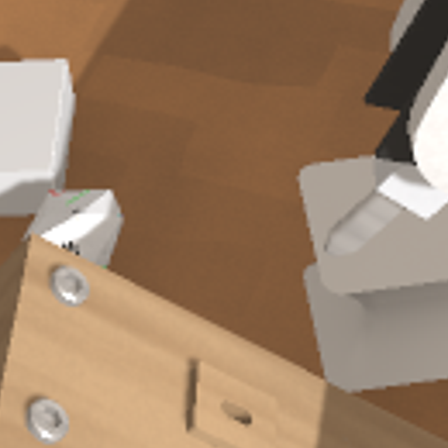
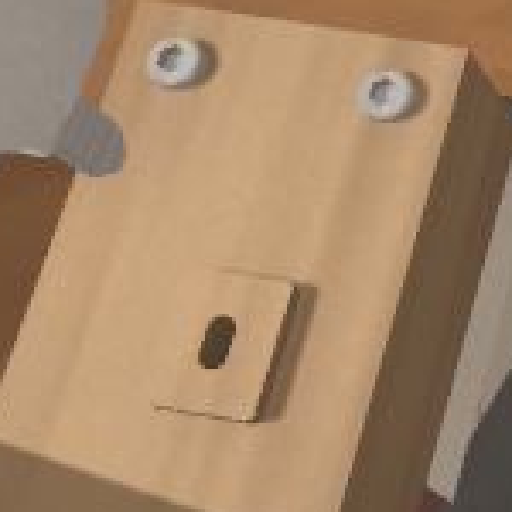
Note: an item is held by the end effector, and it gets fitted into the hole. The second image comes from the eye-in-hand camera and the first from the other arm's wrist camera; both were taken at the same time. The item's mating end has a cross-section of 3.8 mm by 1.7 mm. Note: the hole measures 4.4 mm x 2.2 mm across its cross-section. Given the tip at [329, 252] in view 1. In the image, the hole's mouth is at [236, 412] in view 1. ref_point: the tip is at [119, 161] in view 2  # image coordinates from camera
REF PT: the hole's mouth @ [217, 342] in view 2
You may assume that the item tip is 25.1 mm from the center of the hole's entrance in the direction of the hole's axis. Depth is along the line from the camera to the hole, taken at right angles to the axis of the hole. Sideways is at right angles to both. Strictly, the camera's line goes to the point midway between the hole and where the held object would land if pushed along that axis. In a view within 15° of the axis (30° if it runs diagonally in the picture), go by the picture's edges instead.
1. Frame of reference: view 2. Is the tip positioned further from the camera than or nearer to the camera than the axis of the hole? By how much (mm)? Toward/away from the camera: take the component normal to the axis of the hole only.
nearer, 0.4 mm
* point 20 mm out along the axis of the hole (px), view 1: [348, 325]
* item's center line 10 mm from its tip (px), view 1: [392, 196]
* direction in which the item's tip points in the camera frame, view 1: [-0.58, 0.60, 0.55]
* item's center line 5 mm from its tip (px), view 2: [82, 134]
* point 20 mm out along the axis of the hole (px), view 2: [83, 275]
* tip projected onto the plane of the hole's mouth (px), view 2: [276, 266]
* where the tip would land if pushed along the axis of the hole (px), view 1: [190, 368]
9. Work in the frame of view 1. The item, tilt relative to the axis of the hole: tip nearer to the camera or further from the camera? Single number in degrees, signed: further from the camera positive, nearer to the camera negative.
-2
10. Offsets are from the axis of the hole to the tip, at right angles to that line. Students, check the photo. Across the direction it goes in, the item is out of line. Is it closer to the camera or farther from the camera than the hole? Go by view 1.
Closer
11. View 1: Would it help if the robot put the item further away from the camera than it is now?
Yes
